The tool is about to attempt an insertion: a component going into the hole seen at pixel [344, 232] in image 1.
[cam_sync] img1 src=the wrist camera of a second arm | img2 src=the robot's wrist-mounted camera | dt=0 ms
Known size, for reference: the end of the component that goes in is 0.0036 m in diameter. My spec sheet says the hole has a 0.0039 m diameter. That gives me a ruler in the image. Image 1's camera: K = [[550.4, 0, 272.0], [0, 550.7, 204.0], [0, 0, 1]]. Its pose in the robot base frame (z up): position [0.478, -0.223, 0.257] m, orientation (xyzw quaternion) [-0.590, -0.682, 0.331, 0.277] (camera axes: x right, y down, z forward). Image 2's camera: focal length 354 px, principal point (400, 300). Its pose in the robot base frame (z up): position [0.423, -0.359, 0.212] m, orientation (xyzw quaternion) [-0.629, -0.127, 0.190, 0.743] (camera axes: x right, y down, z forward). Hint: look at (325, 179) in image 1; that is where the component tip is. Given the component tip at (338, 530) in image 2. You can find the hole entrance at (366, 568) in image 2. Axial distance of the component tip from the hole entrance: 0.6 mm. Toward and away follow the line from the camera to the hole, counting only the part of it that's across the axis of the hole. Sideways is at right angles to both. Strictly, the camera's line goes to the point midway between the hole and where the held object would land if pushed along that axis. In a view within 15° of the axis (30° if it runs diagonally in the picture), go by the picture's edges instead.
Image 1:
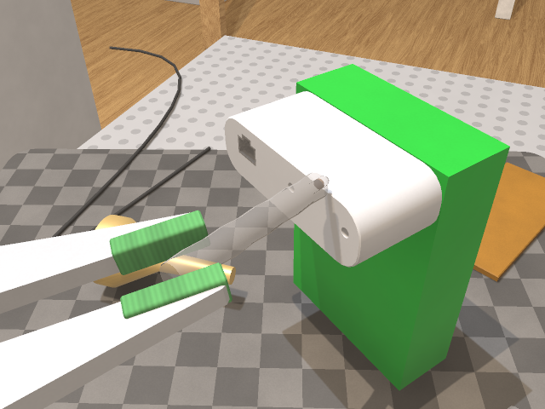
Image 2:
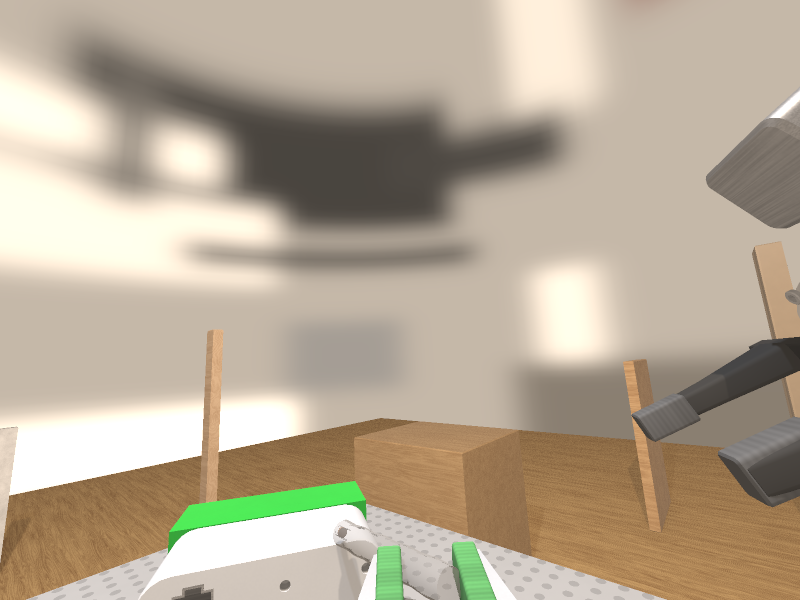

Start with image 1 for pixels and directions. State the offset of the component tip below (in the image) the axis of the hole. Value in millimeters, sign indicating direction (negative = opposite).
-19.2

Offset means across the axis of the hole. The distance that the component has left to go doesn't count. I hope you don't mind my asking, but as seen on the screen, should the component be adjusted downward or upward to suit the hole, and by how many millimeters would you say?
Downward, 19.2 mm
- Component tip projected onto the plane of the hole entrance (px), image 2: (338, 529)
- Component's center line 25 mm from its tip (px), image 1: (280, 208)
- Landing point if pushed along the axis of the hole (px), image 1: (326, 179)

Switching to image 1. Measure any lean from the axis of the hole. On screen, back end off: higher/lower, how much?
Lower, 7°
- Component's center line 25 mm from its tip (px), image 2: (366, 544)
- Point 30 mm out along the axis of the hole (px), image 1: (273, 268)

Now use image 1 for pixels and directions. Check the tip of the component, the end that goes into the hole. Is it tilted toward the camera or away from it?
Away from it
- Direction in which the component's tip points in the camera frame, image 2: [-0.54, 0.31, 0.78]
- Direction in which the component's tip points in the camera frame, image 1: [0.62, -0.38, 0.68]

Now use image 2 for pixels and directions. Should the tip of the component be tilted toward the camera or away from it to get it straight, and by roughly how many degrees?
Toward the camera, 3°

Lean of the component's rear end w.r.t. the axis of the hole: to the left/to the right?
Right
